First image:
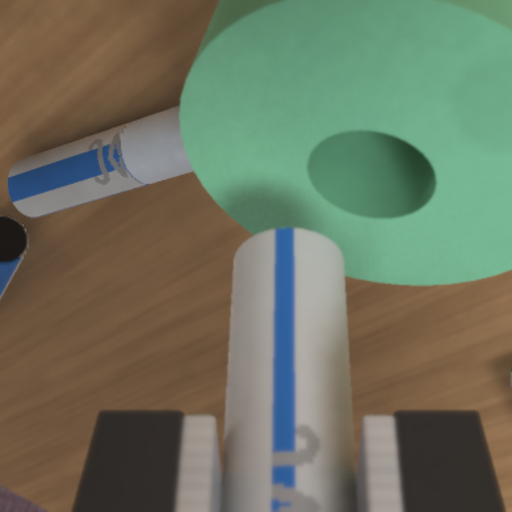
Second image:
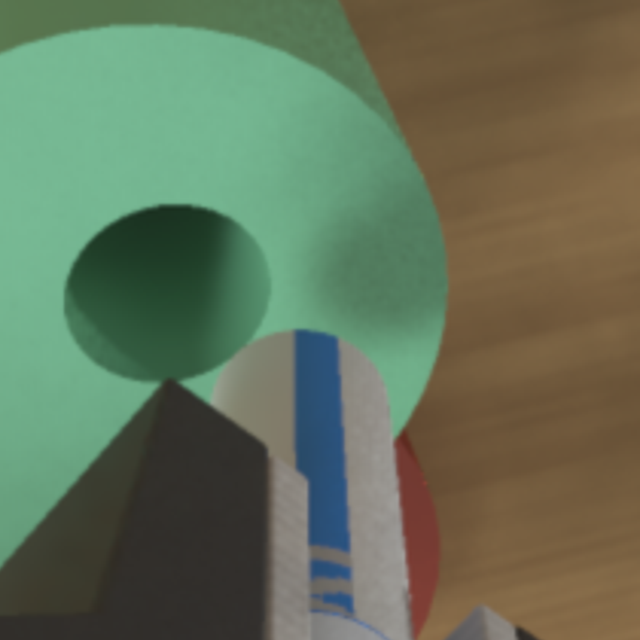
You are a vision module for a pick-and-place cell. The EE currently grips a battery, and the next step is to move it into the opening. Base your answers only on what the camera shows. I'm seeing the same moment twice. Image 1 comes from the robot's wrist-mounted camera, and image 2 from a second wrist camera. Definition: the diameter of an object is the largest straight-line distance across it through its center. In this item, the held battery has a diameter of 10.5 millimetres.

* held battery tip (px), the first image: (288, 260)
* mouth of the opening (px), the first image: (370, 176)
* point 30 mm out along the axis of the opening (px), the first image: (317, 467)
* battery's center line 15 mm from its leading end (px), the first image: (288, 406)
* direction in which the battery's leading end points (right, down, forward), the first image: [0.00, -0.63, 0.77]
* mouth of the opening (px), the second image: (168, 295)
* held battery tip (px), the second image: (299, 407)
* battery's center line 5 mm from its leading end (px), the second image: (300, 453)
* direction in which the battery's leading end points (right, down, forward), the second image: [0.00, -0.26, 0.97]
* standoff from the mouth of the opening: 9.8 mm
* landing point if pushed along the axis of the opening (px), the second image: (272, 313)
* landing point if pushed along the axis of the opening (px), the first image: (307, 183)
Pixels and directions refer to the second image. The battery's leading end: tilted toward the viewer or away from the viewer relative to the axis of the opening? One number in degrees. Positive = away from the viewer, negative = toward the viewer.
+8
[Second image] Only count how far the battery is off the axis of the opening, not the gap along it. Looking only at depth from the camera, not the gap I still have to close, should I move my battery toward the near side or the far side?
Toward the near side.
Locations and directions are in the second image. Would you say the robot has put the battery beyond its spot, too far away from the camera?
Yes
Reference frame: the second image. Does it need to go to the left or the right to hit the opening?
left
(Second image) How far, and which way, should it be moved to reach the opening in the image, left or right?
6.1 mm left
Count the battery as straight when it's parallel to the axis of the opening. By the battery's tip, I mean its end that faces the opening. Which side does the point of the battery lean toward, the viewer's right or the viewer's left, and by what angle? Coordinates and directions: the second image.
The viewer's right, 8°
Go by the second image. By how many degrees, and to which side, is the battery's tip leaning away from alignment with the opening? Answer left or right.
8 degrees, right
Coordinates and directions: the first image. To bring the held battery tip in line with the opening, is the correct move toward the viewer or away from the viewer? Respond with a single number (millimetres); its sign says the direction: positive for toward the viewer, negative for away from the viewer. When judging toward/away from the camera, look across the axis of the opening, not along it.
+3.2
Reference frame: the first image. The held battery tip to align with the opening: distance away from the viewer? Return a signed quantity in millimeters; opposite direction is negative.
-3.2
